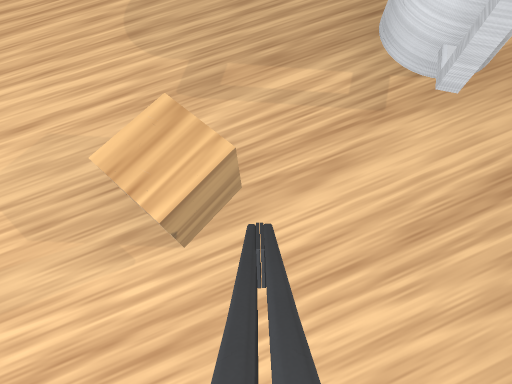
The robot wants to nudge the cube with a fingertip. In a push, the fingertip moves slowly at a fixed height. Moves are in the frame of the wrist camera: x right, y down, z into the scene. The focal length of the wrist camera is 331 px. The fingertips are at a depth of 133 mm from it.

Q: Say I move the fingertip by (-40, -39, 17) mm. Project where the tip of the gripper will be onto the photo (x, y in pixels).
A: (170, 147)

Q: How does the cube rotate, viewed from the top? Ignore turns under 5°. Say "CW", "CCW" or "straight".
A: CCW

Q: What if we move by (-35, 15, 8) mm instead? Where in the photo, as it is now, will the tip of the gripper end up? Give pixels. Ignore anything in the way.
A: (176, 270)

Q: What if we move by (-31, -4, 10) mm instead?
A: (187, 225)

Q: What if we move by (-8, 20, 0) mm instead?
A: (239, 289)

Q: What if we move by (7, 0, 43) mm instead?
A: (272, 227)

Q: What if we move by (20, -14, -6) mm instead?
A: (313, 204)

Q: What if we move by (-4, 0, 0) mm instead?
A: (249, 238)
